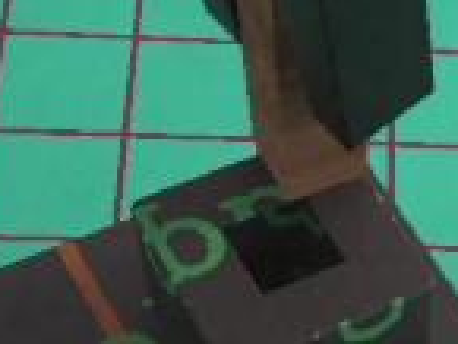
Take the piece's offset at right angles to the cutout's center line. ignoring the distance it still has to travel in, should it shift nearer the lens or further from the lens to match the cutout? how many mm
nearer the lens, 10.0 mm

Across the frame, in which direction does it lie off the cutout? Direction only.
right

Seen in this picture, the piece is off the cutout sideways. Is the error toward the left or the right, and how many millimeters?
Toward the right, 3.4 mm
